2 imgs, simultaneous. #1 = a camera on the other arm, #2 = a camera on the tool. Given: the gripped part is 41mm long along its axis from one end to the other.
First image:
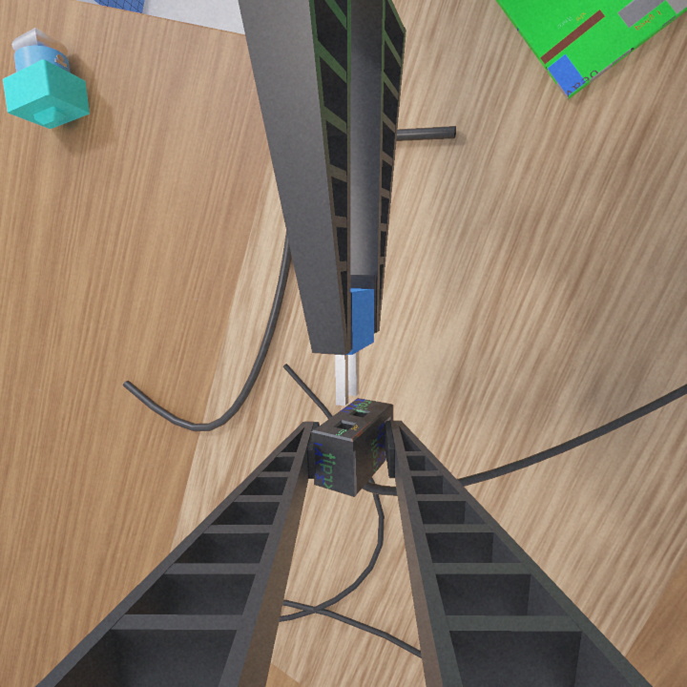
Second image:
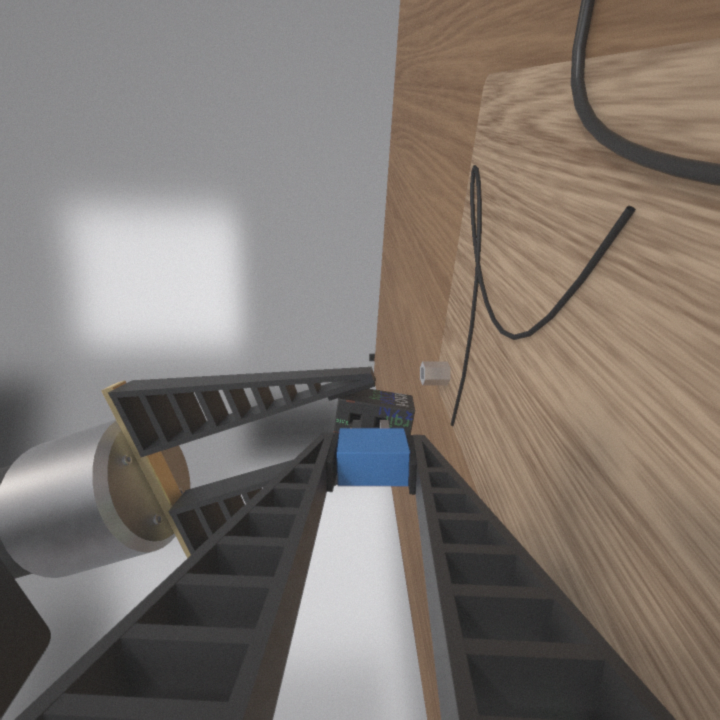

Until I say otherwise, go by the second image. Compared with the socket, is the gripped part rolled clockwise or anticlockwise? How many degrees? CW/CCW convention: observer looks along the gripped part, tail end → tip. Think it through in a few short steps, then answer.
Across its tip, its midline runs from [352, 423] to [388, 423]
Matched to the socket, that would run from [352, 421] to [387, 426]
So it's rolled about 8° anticlockwise
Final answer: 8° anticlockwise

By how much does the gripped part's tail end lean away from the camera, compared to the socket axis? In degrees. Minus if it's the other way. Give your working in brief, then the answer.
If it were straight, the gripped part would be seen about 23° from end-on
It's seen about 23° from end-on
Its tail end leans 23 - 23 = 0°
Final answer: 0

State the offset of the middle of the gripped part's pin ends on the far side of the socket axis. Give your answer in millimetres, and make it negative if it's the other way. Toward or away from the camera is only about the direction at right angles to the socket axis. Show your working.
The second image: tip at [370, 423], socket at [367, 421]
The first image: tip at [348, 398], socket at [352, 418]
Let g be the gap along the axis, d the offset away from the second image's camera, and s the offset to the right in the second image
s ≈ 1.3 mm
In the second image it looks 0.8 mm out along the axis: 0.39 g + 0.92 d - 0.01 s = 0.8
In the first image it looks 7.5 mm out along the axis: 0.91 g - 0.18 d + 0.37 s = 7.5
Solving: g = 7.3 mm, d = -2.2 mm
Final answer: -2.2
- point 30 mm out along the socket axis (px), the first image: [350, 342]
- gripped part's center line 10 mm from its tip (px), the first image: [347, 373]
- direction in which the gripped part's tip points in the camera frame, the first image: [0.01, 0.98, 0.18]
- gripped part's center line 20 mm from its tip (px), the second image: [371, 443]
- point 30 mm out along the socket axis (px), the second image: [364, 451]
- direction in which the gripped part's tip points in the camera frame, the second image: [-0.02, -0.24, 0.97]
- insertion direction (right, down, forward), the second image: [0.05, -0.25, 0.97]
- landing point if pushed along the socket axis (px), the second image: [371, 417]
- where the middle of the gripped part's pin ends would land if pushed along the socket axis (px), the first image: [348, 416]
